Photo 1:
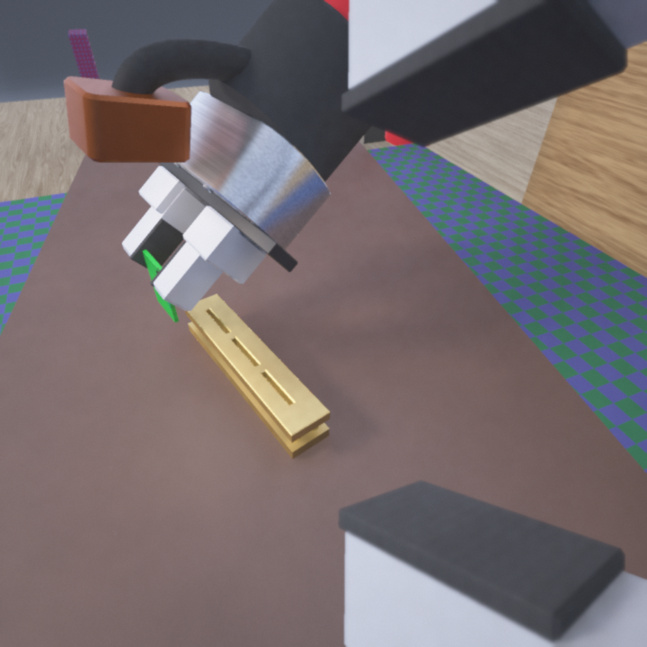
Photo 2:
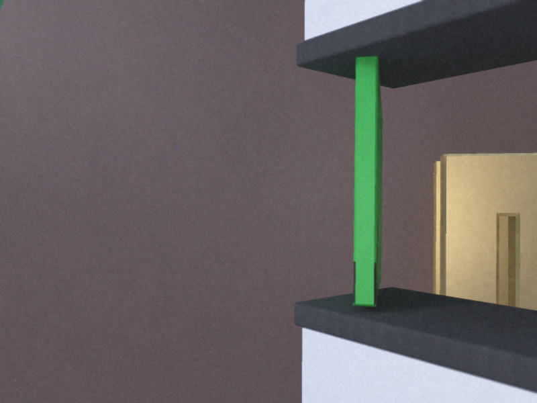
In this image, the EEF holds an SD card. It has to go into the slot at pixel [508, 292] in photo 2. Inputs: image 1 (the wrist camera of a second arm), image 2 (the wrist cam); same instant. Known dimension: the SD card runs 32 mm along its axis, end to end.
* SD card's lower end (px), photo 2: (375, 197)
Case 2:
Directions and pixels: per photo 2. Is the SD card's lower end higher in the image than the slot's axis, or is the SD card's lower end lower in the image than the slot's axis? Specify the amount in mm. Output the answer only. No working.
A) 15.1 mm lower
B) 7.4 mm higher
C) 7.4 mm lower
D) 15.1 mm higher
D
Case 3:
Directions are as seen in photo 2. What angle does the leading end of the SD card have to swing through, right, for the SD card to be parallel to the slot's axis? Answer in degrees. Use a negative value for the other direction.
-1
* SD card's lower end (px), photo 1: (168, 311)
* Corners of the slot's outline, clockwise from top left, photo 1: (205, 309), (209, 308), (230, 331), (226, 333)
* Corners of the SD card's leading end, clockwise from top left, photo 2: (369, 120), (382, 120), (381, 275), (367, 275)
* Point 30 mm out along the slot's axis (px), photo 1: (209, 275)
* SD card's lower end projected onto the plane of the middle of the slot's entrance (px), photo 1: (170, 320)
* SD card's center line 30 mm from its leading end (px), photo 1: (154, 263)
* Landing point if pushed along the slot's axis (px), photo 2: (376, 198)
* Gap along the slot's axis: 6.9 mm
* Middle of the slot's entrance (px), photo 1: (217, 320)
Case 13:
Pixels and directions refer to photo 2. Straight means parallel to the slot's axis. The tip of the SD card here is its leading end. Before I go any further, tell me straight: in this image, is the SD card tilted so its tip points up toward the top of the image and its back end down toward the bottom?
No
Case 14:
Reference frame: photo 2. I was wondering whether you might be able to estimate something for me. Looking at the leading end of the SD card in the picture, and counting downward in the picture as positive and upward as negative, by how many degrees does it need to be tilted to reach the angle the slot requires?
-2°
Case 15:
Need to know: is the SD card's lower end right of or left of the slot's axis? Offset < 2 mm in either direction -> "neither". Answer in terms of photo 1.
Left
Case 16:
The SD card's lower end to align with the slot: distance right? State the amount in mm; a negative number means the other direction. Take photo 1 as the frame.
24.1
